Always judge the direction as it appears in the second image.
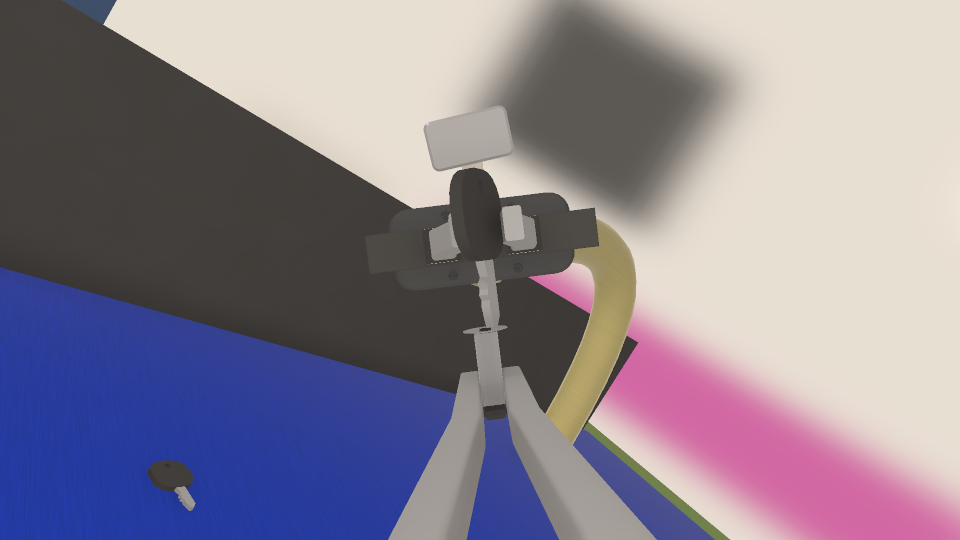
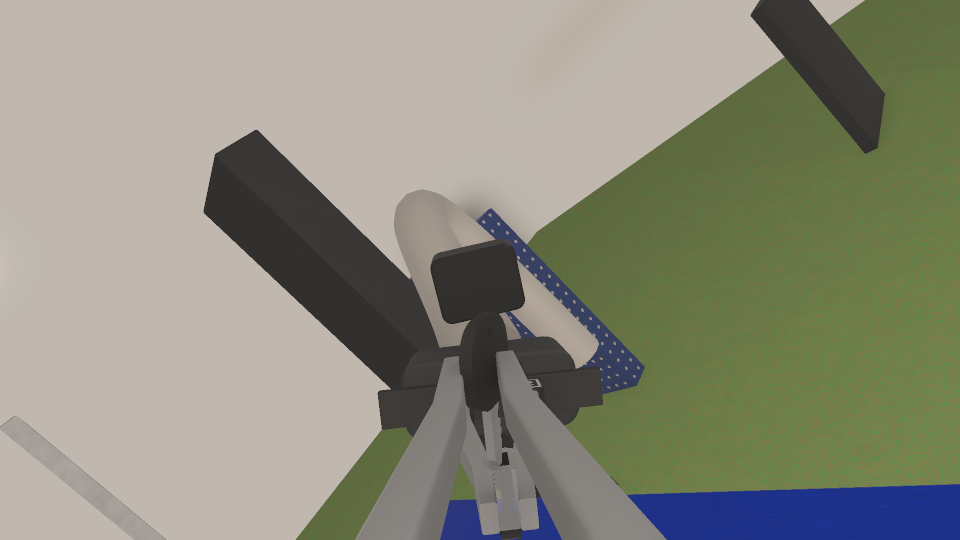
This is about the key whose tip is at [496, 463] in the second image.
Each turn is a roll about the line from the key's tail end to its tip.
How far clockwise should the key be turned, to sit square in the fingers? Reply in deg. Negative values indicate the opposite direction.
-26
